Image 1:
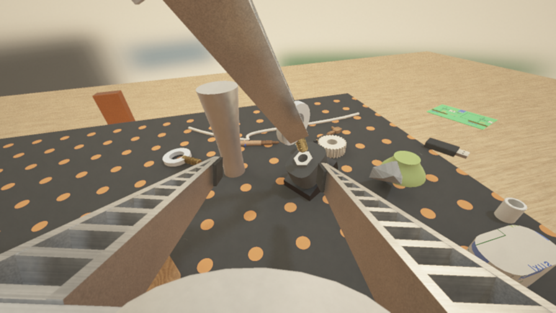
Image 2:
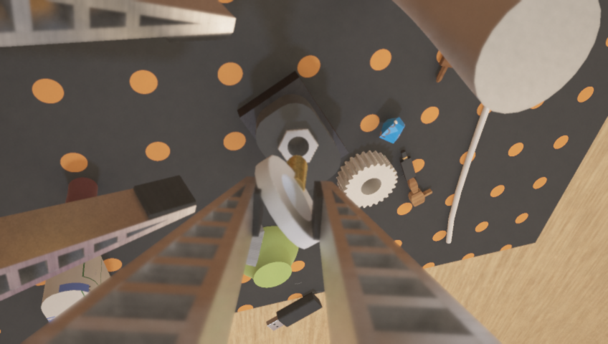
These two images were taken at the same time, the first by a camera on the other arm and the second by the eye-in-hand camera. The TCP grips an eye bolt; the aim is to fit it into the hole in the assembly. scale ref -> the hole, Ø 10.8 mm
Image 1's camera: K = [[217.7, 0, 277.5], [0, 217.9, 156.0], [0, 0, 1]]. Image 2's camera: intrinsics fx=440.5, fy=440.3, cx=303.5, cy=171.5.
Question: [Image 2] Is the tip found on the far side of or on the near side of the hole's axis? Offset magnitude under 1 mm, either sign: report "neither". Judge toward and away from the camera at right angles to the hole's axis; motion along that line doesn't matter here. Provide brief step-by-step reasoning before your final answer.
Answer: Image 2: tip at (296, 164), hole at (298, 146)
Image 1: tip at (303, 148), hole at (302, 158)
Let g be the gap along the axis, d the offset away from image 2's camera, and s the offset to the right in image 2
s ≈ -2.6 mm
In image 2 it looks 7.9 mm out along the axis: 0.31 g + 0.95 d + 0.02 s = 7.9
In image 1 it looks 8.6 mm out along the axis: 0.63 g + 0.19 d + 0.76 s = 8.6
Solving: g = 15.8 mm, d = 3.2 mm
So: Far side
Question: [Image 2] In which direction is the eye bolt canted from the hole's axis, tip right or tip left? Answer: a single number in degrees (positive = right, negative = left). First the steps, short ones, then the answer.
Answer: Tip at (296, 164)
50 mm back along its center line: (288, 212)
If it were straight, that would be at (307, 212)
The difference has a component of 18.4 px left
At about 2.81 px/mm, that's 18.4 / 2.81 = 6.5 mm
Its rear end leans asin(6.5 / 50) = 7° that way, so its tip points right
So: 7
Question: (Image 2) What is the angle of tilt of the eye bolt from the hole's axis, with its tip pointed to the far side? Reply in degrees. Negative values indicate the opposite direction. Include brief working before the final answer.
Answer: Tip at (296, 164)
50 mm back along its center line: (288, 212)
If it were straight, that would be at (307, 212)
The difference has a component of 4.4 px to the near side
At about 2.53 px/mm, that's 4.4 / 2.53 = 1.7 mm
Its rear end leans asin(1.7 / 50) = 2° that way, so its tip points to the far side
So: 2
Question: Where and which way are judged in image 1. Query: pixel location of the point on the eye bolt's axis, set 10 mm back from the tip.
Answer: (301, 143)
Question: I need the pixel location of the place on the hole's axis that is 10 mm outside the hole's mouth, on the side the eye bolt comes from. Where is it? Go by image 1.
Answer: (300, 152)
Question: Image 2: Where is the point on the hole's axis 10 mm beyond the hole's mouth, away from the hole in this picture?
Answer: (299, 153)
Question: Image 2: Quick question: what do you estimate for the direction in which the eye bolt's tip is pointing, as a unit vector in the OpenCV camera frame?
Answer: [0.05, -0.35, 0.94]
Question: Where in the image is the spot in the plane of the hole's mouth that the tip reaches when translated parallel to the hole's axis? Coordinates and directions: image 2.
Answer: (294, 154)
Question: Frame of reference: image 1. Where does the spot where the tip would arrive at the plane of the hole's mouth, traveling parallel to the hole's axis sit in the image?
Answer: (306, 158)
